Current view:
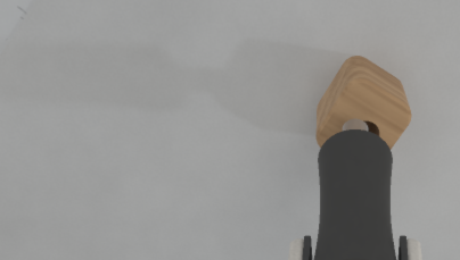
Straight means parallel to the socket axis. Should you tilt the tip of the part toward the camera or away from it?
away

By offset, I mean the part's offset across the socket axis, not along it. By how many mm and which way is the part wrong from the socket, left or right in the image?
2.9 mm left

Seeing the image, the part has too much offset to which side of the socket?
The left

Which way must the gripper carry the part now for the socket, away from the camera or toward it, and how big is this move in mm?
Away from the camera, 3.0 mm.

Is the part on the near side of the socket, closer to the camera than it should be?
Yes

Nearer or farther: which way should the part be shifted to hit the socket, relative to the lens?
Farther

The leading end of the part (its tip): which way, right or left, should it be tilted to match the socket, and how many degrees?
Left, 4°
